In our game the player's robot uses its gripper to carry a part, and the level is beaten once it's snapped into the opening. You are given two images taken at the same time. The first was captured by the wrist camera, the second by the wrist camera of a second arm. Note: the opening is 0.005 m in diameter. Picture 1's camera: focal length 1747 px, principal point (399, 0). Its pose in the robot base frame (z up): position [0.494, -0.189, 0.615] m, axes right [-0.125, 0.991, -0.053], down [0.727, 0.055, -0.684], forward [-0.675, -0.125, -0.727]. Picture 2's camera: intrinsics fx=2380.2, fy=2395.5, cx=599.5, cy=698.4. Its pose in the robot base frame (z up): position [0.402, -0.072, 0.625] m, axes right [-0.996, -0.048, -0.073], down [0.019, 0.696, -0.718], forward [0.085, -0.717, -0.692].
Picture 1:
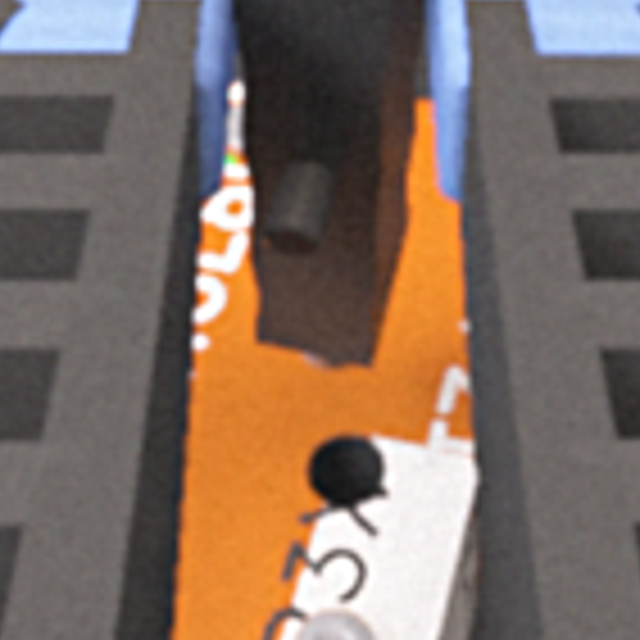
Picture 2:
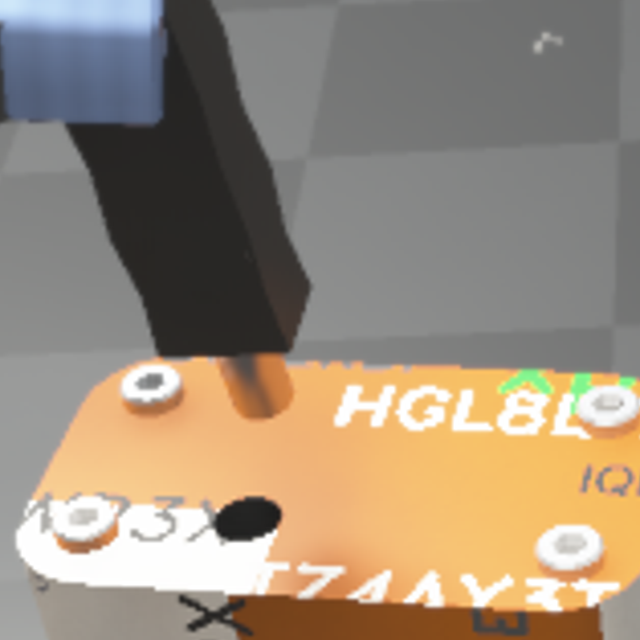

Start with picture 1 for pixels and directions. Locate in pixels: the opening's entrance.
(346, 469)
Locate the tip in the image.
(333, 338)
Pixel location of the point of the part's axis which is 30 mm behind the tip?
(335, 44)
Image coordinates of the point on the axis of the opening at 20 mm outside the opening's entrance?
(318, 290)
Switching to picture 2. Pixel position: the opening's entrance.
(247, 519)
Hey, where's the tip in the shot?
(264, 400)
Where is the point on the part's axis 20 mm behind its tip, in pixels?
(178, 169)
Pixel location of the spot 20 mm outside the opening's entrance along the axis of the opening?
(195, 289)
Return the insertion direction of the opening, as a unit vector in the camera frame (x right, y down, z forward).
[0.07, 0.72, 0.69]
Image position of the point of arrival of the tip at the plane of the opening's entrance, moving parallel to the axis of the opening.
(288, 514)
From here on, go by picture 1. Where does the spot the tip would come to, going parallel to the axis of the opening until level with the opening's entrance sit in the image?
(346, 426)
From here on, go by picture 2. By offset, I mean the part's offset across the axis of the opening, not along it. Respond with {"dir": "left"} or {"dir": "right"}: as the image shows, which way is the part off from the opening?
{"dir": "right"}
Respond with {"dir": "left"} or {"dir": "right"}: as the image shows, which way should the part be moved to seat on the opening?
{"dir": "left"}
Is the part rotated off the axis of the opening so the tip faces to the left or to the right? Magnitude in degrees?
right, 7°
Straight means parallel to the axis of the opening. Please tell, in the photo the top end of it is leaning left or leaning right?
left
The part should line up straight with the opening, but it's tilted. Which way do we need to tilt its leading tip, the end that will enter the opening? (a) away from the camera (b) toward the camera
b
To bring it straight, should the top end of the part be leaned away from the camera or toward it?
Lean it 4 degrees away from the camera.
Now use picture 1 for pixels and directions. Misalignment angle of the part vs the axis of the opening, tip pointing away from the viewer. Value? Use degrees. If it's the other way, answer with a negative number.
+7
